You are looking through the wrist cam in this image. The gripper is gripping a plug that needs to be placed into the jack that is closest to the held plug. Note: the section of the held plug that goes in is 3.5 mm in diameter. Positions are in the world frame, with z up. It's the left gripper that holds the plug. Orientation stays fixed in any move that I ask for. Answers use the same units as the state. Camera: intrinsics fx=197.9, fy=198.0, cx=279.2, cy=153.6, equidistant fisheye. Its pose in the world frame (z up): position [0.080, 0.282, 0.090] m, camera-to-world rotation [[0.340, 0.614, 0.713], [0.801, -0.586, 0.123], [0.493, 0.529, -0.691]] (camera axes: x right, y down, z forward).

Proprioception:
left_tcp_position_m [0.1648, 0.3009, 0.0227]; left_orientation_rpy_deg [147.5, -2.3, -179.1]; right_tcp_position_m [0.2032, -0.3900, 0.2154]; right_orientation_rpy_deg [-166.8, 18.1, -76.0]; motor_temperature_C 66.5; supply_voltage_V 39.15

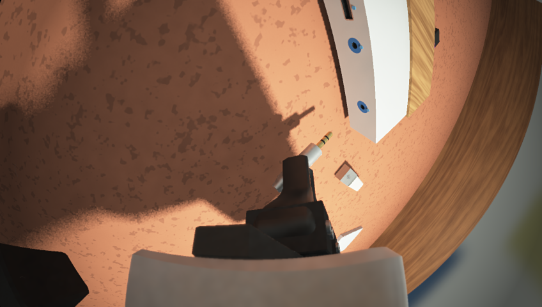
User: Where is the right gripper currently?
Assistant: [0.2032, -0.3900, 0.2154]

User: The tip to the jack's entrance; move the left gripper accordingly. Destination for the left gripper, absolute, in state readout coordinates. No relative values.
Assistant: [0.1605, 0.3270, 0.0252]

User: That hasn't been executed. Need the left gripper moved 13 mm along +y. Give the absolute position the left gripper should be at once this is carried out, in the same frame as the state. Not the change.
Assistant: [0.1648, 0.3139, 0.0227]
